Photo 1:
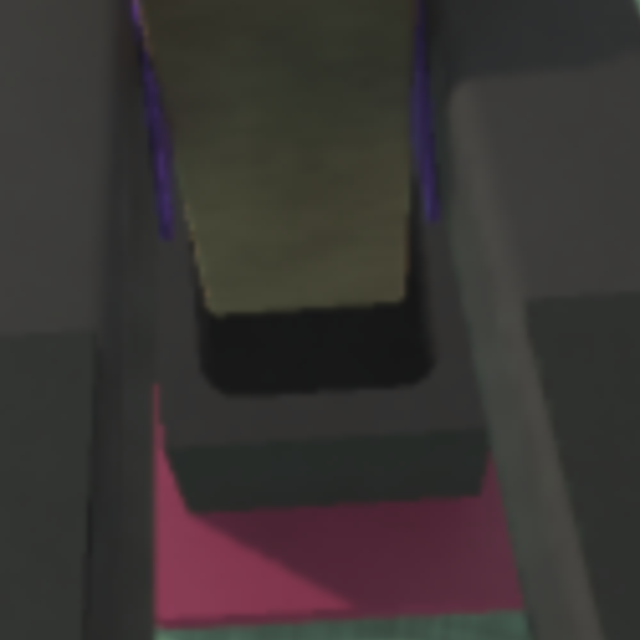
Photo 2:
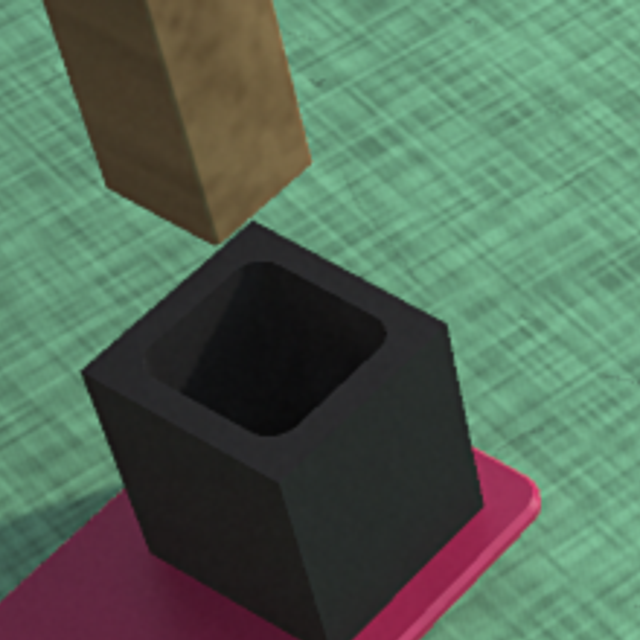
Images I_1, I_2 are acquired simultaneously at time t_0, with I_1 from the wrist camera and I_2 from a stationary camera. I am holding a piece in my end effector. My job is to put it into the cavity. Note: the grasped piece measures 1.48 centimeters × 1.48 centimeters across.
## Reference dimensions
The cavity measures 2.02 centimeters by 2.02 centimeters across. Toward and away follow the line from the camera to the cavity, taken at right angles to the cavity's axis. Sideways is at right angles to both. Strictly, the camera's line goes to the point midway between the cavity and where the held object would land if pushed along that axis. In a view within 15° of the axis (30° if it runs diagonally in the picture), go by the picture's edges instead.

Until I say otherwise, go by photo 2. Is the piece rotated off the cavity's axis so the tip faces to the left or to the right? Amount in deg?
0°

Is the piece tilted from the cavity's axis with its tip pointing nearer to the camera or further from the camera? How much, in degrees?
0°

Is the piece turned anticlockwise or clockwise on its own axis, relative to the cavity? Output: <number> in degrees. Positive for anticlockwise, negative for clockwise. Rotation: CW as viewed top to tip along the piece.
0

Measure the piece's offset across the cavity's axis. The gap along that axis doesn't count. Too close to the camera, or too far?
Too far.
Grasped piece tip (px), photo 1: (297, 211)
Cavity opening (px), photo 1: (310, 271)
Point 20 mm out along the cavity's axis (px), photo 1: (304, 203)
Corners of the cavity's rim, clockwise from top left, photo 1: (184, 165), (414, 147), (444, 384), (201, 400)
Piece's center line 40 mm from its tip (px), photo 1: (279, 26)
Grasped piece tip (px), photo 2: (210, 174)
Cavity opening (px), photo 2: (265, 346)
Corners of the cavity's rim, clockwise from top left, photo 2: (129, 364), (256, 252), (399, 329), (275, 446)
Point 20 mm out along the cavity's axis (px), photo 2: (225, 209)
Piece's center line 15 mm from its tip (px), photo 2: (175, 56)
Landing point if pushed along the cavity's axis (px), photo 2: (257, 337)
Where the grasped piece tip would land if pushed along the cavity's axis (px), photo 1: (305, 290)
